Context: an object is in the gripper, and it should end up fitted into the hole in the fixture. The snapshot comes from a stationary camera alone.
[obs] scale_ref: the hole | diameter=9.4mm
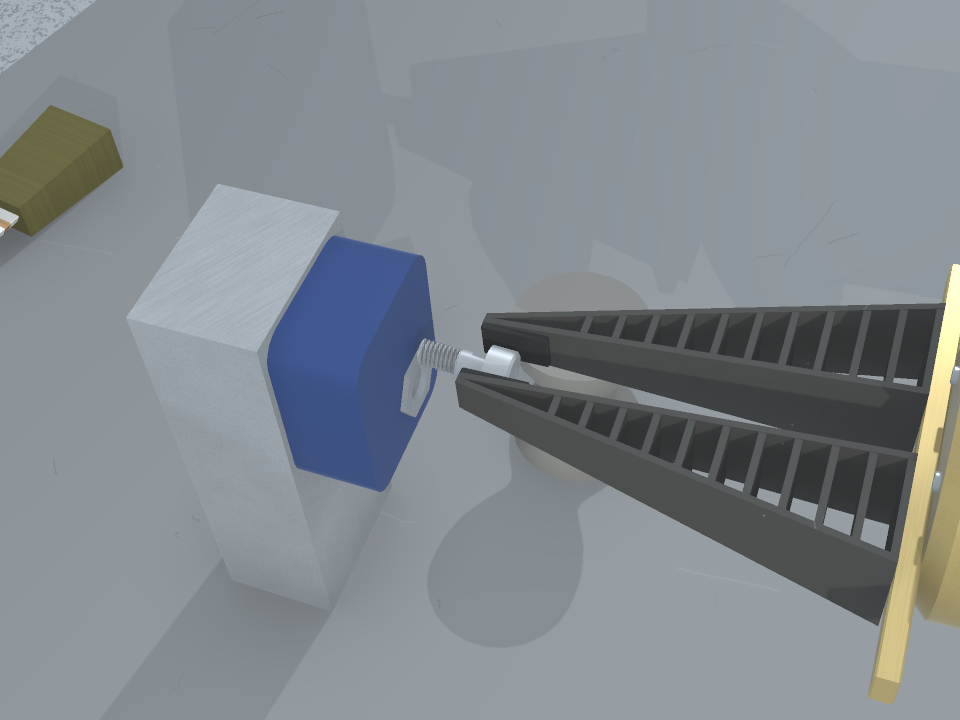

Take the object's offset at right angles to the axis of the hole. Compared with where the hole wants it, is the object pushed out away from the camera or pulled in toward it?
Pulled in
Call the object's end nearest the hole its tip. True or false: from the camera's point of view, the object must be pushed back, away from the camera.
True
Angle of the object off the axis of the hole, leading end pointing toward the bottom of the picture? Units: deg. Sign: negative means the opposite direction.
-2
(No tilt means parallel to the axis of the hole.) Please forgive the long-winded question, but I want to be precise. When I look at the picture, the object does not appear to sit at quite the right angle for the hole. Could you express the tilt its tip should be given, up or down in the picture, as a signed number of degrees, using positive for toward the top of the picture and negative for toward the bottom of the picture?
-2°
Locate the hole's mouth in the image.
(419, 383)
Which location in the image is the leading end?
(420, 351)
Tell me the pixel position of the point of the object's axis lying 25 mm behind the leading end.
(502, 374)
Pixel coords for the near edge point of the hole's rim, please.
(415, 382)
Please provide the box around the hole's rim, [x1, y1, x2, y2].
[413, 368, 425, 398]
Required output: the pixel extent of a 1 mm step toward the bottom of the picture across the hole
3.4
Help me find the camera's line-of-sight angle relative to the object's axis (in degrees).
75 degrees
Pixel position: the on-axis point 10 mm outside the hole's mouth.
(451, 391)
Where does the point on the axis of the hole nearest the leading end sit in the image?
(423, 384)
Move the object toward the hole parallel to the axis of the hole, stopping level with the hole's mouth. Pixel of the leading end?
(416, 350)
